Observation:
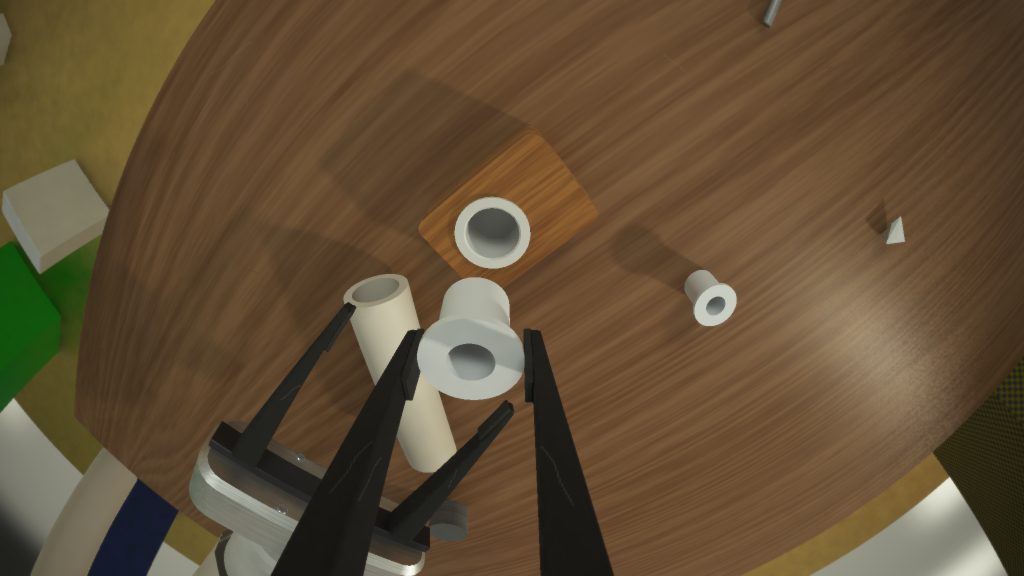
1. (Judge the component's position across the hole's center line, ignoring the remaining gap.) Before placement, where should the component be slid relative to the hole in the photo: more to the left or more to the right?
It should be slid more to the right.

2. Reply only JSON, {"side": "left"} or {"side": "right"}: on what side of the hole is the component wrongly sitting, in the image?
{"side": "left"}

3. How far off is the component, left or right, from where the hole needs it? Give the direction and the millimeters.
1.9 mm left

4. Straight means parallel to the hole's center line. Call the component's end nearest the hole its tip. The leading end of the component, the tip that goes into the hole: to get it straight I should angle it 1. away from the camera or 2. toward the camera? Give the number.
1

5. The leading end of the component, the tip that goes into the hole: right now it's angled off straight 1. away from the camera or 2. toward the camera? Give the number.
2

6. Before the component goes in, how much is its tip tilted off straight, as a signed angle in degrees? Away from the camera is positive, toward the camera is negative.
-2°

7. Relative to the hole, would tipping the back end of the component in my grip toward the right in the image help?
No

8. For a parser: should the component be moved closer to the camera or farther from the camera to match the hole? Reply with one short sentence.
It should be moved farther from the camera.
